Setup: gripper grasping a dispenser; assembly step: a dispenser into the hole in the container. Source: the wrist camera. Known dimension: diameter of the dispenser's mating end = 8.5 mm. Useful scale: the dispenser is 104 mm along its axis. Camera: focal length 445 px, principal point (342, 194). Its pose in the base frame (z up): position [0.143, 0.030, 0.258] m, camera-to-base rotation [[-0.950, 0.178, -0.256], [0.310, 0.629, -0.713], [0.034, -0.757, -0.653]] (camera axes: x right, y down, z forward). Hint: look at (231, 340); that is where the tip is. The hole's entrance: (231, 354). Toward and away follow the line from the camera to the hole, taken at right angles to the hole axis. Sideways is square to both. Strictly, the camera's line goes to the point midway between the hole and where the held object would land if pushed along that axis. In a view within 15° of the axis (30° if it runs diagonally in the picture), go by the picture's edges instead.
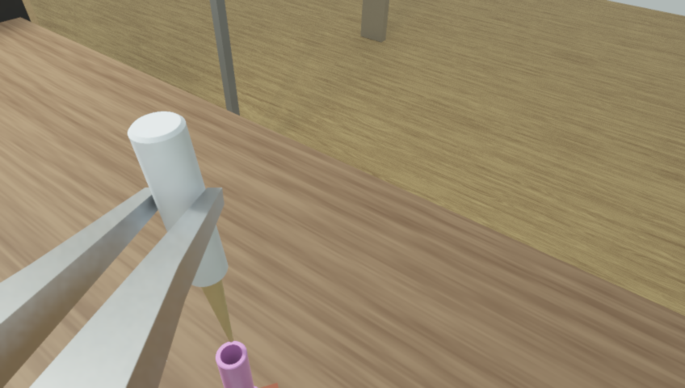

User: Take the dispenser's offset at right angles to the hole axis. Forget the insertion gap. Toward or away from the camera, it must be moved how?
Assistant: Toward the camera
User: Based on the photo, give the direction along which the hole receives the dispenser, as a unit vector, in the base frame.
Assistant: [0.00, 0.00, -1.00]
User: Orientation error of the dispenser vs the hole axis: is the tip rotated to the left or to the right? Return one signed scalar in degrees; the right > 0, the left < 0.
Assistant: +3
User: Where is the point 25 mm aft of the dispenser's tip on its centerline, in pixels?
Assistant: (218, 304)
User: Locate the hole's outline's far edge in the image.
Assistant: (229, 345)
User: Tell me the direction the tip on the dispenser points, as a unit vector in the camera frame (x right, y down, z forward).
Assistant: [0.02, 0.75, 0.66]
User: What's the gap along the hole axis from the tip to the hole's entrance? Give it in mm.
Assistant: 3.8 mm
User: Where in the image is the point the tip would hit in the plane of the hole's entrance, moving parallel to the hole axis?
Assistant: (232, 345)
